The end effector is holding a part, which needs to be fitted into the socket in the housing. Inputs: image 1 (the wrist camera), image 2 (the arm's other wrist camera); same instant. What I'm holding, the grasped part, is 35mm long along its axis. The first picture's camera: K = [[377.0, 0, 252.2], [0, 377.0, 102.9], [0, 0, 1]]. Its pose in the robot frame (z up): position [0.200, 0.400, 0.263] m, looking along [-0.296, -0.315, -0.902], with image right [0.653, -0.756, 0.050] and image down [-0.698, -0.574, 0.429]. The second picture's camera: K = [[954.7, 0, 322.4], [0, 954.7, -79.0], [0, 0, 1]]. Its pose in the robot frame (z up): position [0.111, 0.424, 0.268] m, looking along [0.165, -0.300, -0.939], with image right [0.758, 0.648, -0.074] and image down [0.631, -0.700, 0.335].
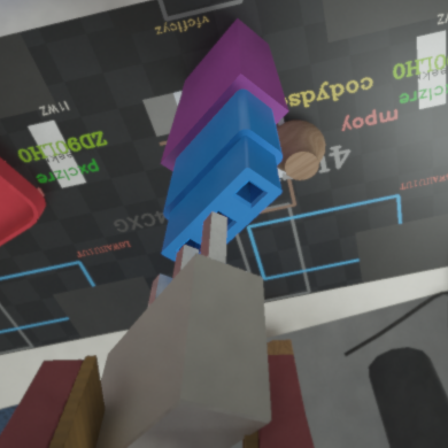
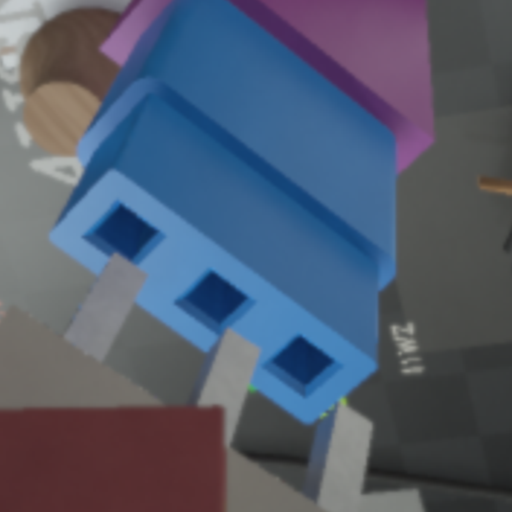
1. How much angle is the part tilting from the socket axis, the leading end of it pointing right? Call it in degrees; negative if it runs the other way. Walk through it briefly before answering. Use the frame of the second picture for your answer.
Leading end at (234, 350)
10 mm back along its center line: (200, 442)
If it were straight, that would be at (213, 445)
The difference has a component of 13.9 px left
At about 12.57 px/mm, that's 13.9 / 12.57 = 1.1 mm
Its tail end leans asin(1.1 / 10) = 6° that way, so its leading end points right
Final answer: +6
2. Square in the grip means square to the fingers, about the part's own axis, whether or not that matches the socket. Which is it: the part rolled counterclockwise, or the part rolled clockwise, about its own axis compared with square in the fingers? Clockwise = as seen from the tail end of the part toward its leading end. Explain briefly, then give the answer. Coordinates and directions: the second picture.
Across its leading end, its midline runs from (105, 265) to (361, 434)
Square in the fingers, that would run from (88, 327) to (387, 374)
So it's rolled about 32° clockwise
Final answer: clockwise
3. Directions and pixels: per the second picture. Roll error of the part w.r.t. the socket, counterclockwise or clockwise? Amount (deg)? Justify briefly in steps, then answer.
Across its leading end, its midline runs from (105, 265) to (361, 434)
Matched to the socket, that would run from (116, 252) to (349, 445)
So it's rolled about 8° counterclockwise
Final answer: counterclockwise, 8°
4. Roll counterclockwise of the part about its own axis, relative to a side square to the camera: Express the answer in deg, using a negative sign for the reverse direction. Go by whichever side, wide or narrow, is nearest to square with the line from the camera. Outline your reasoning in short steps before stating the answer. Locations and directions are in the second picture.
Across its leading end, its midline runs from (105, 265) to (361, 434)
Square to the camera, that would run from (92, 293) to (379, 408)
So it's rolled about 15° clockwise
Final answer: -15
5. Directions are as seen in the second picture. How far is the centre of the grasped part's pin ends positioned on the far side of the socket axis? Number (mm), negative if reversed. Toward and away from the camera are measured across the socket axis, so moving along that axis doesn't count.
-7.3
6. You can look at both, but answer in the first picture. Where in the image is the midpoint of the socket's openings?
(219, 223)
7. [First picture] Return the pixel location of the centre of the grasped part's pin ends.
(187, 251)
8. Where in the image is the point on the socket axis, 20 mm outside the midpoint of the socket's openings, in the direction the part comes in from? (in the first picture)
(216, 291)
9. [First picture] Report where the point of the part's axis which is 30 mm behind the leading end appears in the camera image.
(165, 420)
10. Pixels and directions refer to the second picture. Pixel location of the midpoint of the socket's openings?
(214, 302)
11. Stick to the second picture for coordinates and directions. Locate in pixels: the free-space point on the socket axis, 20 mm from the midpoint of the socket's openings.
(172, 469)
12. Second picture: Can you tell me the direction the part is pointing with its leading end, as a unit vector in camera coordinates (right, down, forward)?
[0.18, -0.32, 0.93]
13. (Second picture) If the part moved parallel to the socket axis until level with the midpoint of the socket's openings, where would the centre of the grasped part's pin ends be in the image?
(254, 253)
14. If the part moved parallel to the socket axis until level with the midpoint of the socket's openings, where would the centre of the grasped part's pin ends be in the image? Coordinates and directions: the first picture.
(193, 211)
